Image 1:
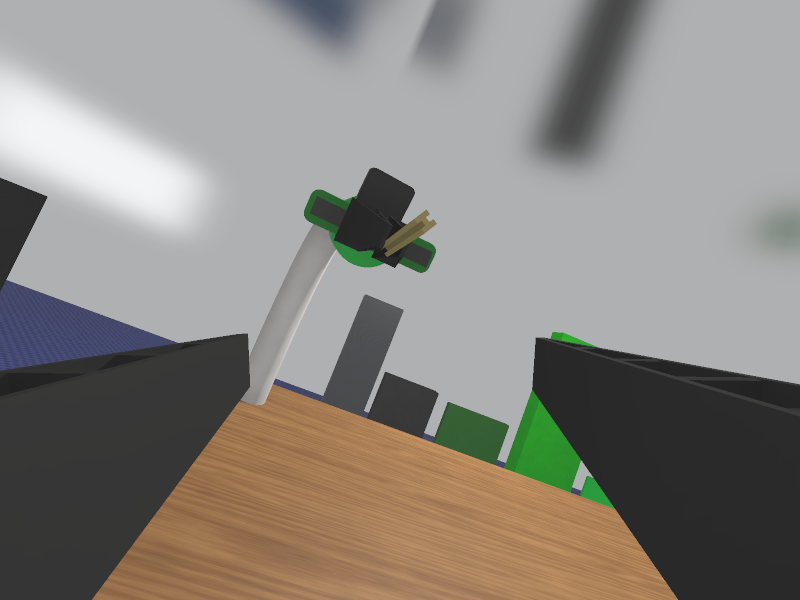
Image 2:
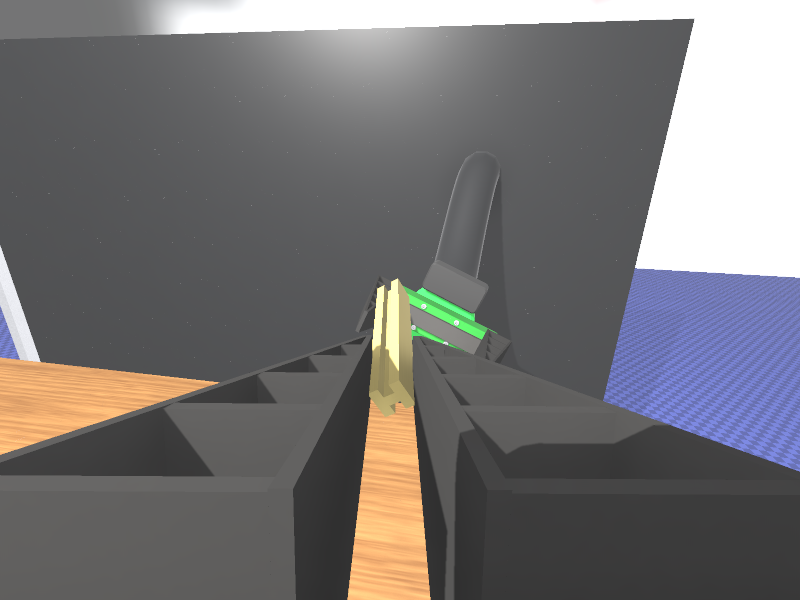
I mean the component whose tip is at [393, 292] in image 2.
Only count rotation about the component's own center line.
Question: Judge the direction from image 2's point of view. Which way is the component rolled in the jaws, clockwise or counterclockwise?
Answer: counterclockwise
